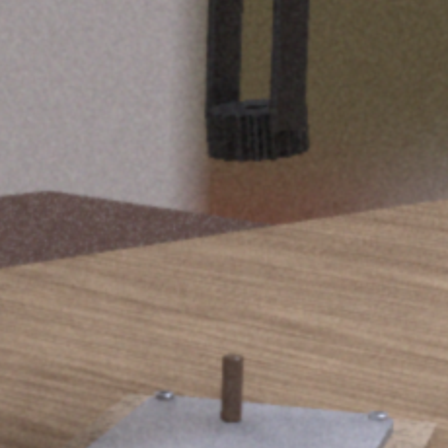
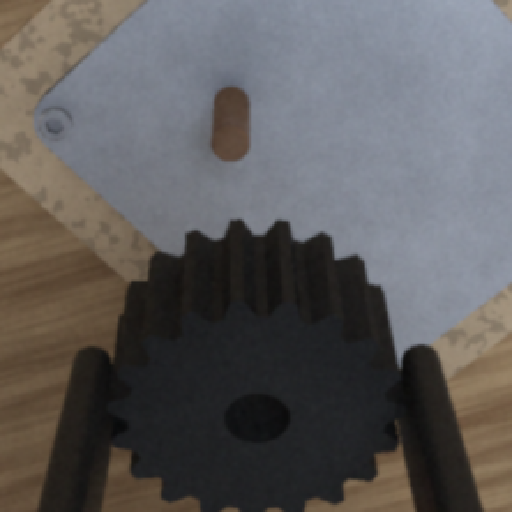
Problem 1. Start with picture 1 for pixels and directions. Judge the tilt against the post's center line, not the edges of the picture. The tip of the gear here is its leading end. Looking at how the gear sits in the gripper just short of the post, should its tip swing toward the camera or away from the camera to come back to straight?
Its tip should swing 5° toward the camera.
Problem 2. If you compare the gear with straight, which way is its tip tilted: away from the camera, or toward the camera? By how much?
Away from the camera, 5 degrees
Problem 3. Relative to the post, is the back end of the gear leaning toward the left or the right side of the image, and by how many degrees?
Toward the left side, 6 degrees
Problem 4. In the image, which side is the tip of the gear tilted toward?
Right
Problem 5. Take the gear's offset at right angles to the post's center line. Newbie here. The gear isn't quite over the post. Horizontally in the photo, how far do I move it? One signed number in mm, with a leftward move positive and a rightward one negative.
+6.1 mm
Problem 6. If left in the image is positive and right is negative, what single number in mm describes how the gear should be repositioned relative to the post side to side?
+6.1 mm
